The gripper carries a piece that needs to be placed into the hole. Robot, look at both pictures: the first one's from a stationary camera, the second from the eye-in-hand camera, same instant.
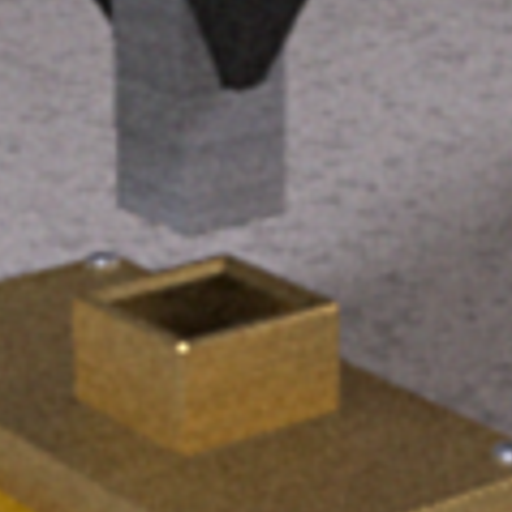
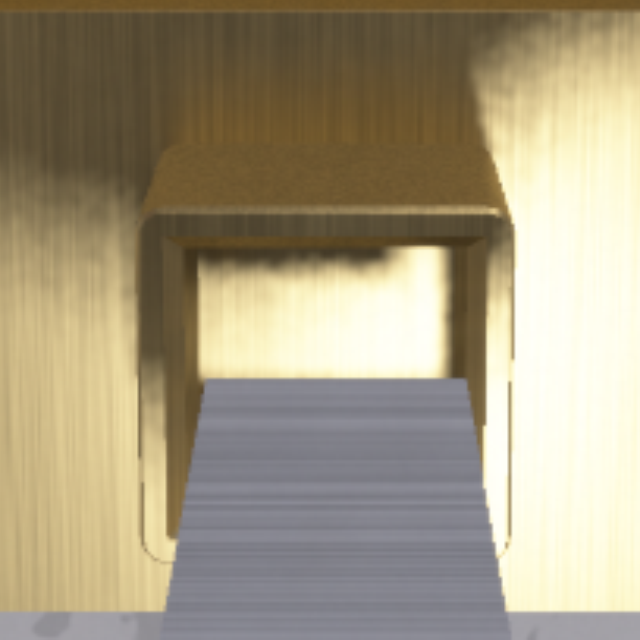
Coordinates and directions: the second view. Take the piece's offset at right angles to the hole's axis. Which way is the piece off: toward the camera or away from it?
Away from the camera, 1 mm.

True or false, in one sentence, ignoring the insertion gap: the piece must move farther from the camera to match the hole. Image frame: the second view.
False, it must not move farther from the camera.

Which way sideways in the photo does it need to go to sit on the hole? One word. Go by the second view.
left

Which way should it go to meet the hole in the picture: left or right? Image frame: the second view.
Left
